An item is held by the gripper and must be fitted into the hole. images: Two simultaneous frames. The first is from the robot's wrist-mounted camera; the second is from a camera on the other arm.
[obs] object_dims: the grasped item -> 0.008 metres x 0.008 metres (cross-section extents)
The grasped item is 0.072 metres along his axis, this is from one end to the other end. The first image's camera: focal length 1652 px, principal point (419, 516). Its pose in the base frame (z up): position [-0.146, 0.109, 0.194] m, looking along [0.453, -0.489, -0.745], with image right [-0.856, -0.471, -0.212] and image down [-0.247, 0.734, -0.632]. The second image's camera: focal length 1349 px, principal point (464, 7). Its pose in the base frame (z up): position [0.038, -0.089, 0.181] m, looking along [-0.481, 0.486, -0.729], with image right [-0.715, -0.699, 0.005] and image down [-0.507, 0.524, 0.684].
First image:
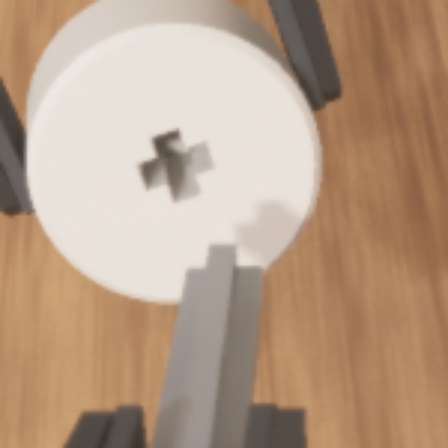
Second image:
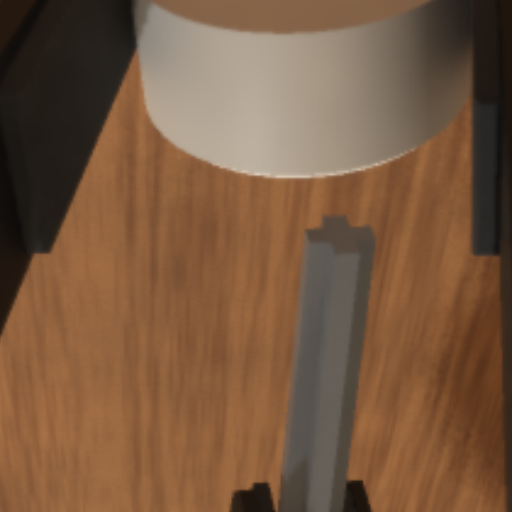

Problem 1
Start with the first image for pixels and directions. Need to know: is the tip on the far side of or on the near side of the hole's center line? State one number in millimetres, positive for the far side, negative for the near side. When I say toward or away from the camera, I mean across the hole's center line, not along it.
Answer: 4.4
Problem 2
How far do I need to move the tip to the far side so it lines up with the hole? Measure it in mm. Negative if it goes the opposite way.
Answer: -4.4
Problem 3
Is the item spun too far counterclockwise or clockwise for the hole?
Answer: Clockwise
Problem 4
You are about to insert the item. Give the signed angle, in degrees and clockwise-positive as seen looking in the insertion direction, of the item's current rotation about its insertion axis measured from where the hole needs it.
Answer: +14°
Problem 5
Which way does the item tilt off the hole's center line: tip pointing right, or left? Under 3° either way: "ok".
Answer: right
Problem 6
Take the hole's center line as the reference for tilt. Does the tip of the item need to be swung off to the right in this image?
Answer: No.
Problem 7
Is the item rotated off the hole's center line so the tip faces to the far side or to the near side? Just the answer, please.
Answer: far side
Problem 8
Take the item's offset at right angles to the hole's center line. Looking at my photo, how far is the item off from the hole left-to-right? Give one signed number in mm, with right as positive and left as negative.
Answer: +2.4 mm
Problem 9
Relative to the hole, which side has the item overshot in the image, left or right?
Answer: Right
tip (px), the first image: (225, 279)
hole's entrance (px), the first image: (176, 167)
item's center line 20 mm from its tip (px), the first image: (214, 353)
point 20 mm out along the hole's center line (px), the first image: (191, 233)
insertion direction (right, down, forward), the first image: [-0.20, -0.53, 0.82]
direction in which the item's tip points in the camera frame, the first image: [-0.05, -0.49, 0.87]
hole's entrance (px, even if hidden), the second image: (311, 90)
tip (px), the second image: (340, 234)
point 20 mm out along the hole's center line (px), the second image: (320, 237)
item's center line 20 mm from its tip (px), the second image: (325, 369)
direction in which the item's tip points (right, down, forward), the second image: [0.13, -0.91, -0.40]
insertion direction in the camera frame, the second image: [0.00, -0.87, -0.50]
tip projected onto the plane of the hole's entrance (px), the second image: (331, 66)
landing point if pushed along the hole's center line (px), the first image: (204, 197)
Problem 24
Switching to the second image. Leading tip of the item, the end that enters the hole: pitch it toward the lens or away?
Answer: Toward the lens
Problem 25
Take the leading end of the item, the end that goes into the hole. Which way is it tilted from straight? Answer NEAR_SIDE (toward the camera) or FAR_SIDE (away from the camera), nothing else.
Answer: FAR_SIDE
